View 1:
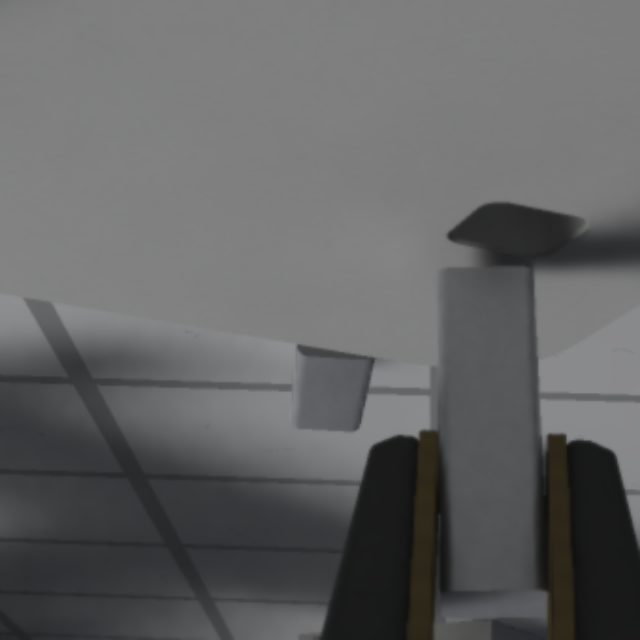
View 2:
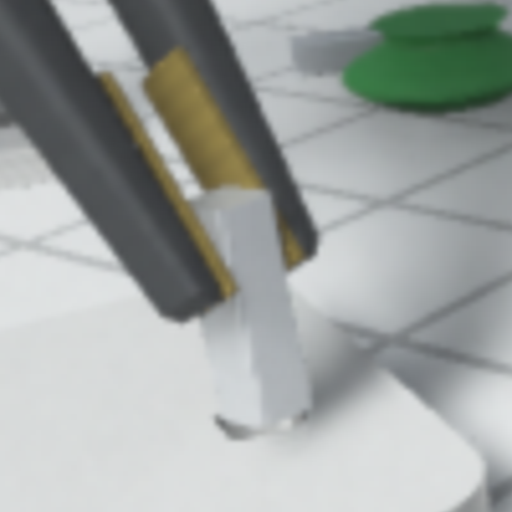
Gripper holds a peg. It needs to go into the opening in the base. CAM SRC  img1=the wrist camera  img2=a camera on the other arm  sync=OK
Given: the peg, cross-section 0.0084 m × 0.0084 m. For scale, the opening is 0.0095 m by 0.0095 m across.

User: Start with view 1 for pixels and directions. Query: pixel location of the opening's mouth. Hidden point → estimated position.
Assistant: (517, 230)
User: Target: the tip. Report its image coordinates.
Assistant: (484, 287)
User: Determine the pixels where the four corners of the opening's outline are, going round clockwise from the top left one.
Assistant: (443, 239), (491, 200), (593, 221), (542, 259)
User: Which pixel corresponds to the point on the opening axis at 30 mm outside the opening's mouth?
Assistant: (516, 599)
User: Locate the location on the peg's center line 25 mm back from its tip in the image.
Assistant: (493, 583)
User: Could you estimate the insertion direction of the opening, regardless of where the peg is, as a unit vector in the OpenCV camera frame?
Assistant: [0.04, -0.85, 0.52]
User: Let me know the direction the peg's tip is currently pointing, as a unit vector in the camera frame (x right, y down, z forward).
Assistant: [0.00, -0.82, 0.57]
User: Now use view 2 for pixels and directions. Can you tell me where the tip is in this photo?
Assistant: (267, 411)
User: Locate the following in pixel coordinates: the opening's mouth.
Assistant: (259, 416)
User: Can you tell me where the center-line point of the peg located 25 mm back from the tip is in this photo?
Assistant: (225, 212)
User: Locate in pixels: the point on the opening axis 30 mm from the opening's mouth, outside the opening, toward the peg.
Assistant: (210, 187)
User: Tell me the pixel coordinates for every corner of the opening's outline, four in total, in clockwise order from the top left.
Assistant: (211, 414), (283, 393), (309, 419), (234, 442)
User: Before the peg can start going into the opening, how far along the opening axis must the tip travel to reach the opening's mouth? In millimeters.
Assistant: 3 mm
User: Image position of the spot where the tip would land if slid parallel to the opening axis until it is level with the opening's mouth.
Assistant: (272, 434)
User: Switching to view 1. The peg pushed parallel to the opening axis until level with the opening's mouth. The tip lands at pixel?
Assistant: (485, 252)
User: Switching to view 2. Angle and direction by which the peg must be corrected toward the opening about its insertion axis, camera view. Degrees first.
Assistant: 25.0° clockwise
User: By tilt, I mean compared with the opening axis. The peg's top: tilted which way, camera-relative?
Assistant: Away from the camera.
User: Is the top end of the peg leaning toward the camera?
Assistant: No
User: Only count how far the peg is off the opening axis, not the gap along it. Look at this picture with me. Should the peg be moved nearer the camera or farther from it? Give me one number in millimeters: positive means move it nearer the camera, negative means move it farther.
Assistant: -6 mm
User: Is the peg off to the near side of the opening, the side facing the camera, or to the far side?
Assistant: near
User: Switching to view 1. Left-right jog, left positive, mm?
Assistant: -3 mm
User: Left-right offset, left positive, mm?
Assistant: 3 mm
